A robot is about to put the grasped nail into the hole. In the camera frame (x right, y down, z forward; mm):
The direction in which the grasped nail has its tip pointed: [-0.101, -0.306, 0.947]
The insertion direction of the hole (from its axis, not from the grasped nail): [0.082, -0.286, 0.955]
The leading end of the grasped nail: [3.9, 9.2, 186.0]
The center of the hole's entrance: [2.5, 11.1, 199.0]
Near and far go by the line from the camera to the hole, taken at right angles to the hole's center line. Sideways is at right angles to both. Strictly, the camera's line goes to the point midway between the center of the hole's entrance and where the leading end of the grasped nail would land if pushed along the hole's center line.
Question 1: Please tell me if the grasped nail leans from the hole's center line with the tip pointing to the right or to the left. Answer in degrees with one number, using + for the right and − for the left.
-10.5
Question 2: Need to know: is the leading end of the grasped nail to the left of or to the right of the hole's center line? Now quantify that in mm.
1.3 mm right
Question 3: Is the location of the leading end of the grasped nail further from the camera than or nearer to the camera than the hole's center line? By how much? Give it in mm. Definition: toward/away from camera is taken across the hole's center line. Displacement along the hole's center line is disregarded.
5.9 mm nearer
